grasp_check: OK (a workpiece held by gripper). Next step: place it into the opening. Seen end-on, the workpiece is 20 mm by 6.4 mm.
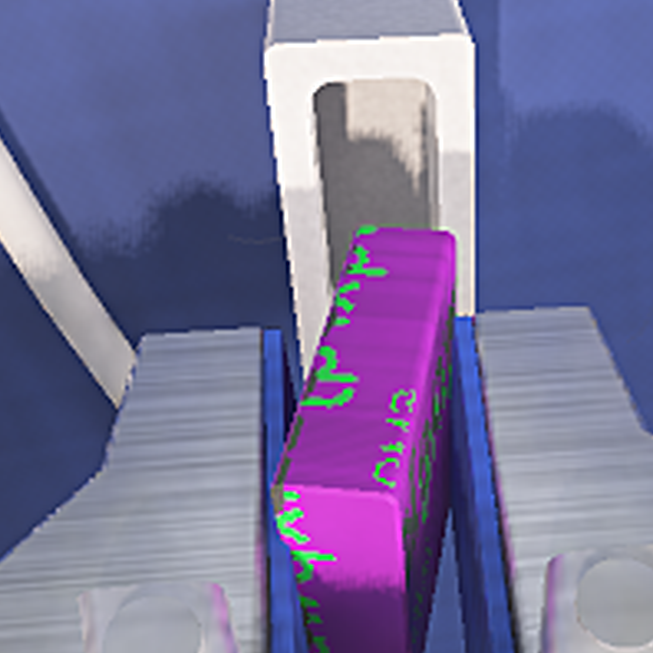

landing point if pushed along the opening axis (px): (402, 272)
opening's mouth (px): (380, 231)

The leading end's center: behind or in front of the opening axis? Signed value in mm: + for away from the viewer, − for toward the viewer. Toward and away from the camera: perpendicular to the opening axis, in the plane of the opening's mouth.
3.6

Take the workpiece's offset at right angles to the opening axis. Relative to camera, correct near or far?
Near

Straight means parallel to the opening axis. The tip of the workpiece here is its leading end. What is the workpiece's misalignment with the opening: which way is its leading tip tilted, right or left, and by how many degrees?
Right, 14 degrees

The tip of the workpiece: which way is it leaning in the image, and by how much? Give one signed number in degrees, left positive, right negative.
-14°
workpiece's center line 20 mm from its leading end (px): (357, 581)

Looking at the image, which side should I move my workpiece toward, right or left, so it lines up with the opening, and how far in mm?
Left, 1.2 mm

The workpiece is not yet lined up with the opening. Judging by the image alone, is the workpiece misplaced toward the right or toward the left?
Toward the right
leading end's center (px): (412, 350)
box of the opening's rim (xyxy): [305, 75, 443, 363]

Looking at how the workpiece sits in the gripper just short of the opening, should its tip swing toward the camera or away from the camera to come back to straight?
Its tip should swing 8° away from the camera.

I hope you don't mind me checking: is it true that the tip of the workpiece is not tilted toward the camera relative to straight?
No
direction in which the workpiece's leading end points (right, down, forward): [0.14, -0.74, 0.65]
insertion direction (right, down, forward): [-0.09, -0.64, 0.76]
